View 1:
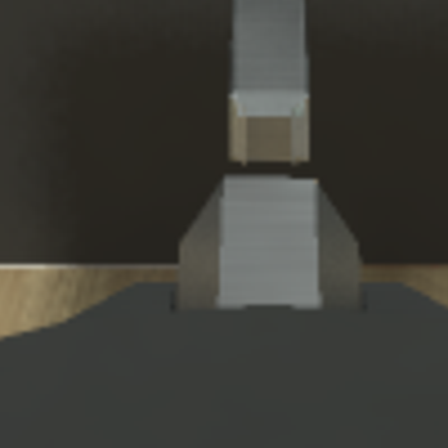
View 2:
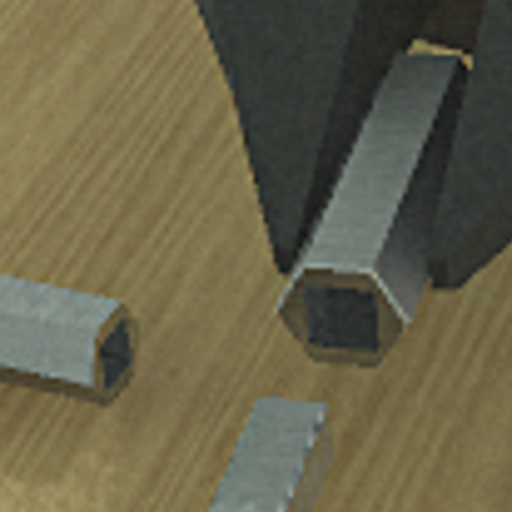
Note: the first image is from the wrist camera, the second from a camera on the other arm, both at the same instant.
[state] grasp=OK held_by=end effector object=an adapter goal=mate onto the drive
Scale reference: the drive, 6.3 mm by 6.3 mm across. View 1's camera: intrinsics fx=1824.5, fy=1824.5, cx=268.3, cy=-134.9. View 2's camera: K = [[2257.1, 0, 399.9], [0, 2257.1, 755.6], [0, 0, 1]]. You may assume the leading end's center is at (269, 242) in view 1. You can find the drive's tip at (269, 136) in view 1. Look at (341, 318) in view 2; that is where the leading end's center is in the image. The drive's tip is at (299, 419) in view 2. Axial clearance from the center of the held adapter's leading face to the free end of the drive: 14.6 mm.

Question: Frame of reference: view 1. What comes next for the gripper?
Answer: It's lined up and straight, so push it straight on.
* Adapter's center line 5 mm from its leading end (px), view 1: (269, 283)
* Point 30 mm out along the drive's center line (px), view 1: (269, 380)
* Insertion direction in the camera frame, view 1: [0.00, -0.38, 0.92]
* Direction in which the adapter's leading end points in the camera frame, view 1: [0.00, -0.38, 0.93]
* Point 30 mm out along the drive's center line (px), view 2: (380, 223)
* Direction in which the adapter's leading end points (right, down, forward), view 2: [-0.23, 0.72, -0.65]
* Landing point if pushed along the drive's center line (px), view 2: (300, 419)
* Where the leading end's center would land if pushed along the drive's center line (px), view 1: (269, 136)
